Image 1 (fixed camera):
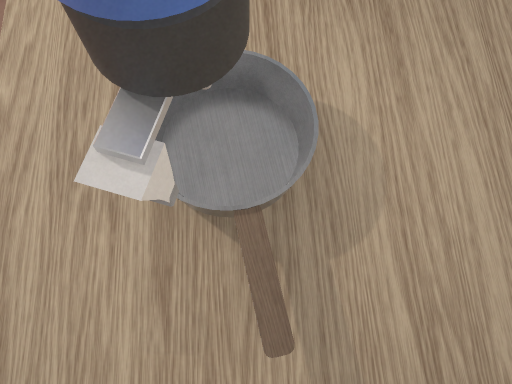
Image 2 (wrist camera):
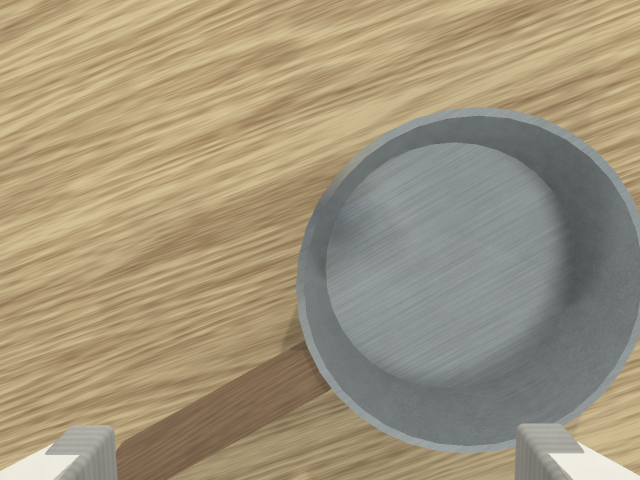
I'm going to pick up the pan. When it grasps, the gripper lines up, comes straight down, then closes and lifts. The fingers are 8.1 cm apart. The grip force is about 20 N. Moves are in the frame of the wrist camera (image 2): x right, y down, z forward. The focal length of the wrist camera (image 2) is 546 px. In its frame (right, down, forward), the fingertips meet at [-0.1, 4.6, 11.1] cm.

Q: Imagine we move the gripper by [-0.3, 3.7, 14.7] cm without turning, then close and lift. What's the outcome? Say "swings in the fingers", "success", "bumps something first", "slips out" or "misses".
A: bumps something first

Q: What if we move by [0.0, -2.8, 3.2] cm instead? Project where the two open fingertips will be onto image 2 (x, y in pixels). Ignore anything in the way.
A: [162, 310] and [471, 308]

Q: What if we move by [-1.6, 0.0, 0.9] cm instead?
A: [62, 447] and [427, 446]
